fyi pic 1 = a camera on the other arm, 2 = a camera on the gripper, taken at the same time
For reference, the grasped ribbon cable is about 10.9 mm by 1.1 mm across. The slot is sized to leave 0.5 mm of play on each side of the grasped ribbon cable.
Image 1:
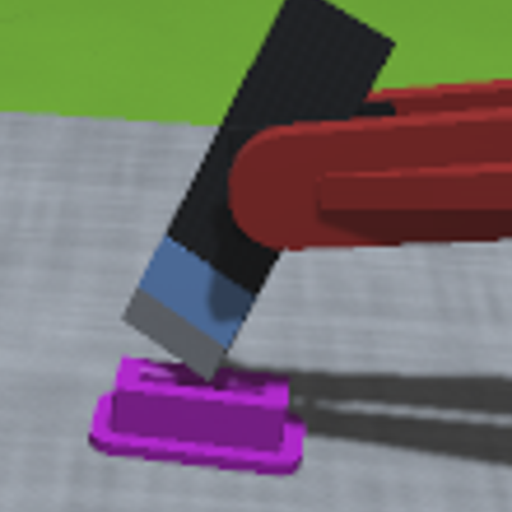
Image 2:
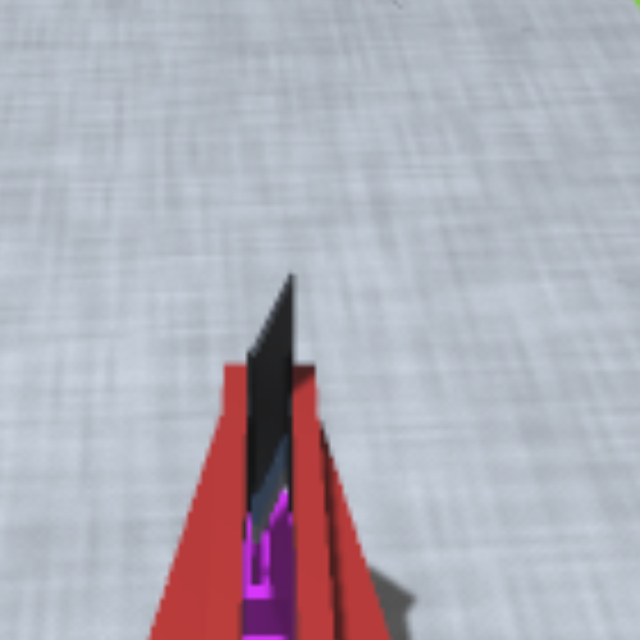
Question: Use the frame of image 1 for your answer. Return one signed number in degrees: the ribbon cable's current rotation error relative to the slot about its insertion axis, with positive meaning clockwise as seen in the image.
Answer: 24
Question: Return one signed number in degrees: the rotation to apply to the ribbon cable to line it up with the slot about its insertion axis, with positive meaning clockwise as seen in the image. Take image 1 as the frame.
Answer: -24
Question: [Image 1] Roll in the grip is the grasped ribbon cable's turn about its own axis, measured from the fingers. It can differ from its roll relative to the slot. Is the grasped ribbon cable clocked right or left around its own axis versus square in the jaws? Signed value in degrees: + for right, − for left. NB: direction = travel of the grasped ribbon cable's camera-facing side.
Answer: -24
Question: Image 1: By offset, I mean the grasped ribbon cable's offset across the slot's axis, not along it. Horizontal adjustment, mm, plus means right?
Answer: 3.7 mm
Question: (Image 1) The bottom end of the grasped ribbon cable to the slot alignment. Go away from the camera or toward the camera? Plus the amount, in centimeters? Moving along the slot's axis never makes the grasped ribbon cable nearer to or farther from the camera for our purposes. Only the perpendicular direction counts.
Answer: toward, 0.16 cm
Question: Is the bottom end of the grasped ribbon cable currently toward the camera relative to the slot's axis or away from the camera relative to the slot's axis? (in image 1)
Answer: away
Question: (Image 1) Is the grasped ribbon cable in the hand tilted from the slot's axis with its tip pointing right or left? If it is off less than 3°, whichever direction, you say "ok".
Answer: left
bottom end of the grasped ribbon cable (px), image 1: [166, 348]
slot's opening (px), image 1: [202, 381]
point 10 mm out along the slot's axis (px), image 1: [211, 289]
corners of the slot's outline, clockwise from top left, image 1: [142, 369], [264, 384], [263, 394], [140, 379]
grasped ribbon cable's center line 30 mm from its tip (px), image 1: [306, 84]
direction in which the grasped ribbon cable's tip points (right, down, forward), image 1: [-0.37, 0.79, 0.49]
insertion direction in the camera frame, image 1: [-0.03, 0.88, 0.47]
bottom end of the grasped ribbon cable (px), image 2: [273, 501]
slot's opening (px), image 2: [261, 542]
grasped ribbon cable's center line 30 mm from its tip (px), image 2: [272, 354]
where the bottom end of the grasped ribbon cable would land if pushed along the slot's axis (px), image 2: [273, 518]
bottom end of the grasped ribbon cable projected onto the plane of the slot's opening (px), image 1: [164, 370]
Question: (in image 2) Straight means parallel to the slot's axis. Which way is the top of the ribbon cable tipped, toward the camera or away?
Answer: toward
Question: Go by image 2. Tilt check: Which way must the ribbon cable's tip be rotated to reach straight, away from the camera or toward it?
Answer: The tip must be rotated 20° toward the camera.
